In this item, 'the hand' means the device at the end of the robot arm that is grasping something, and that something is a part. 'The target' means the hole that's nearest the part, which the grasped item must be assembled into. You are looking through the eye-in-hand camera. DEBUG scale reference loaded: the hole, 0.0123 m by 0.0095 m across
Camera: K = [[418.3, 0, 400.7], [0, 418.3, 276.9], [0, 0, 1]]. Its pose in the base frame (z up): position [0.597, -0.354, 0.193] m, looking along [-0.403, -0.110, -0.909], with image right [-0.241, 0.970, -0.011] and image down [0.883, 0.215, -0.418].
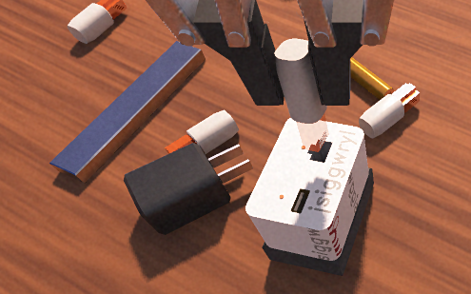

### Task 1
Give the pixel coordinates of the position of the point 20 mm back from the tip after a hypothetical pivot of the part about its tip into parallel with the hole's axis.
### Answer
(306, 104)

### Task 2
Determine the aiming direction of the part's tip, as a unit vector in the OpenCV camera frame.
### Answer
[0.03, 0.52, 0.85]

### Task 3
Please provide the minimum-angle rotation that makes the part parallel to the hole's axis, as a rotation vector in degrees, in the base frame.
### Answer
[-3, 6, 0]

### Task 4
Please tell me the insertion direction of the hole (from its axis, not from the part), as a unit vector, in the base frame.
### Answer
[0.00, 0.00, -1.00]

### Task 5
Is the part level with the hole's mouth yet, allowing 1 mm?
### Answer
No

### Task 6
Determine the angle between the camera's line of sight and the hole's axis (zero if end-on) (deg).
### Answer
42.7 deg

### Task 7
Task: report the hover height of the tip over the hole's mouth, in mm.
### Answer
12 mm

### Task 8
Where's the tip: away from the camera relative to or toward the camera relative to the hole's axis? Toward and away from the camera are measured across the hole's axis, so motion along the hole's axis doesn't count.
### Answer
Toward

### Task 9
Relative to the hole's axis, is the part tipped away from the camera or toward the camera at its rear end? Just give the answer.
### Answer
Away

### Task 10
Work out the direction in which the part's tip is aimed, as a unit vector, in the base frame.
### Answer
[0.11, 0.05, -0.99]

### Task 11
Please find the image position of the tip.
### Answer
(316, 142)

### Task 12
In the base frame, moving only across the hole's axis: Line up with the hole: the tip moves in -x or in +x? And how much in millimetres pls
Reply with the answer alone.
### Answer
-x, 6 mm
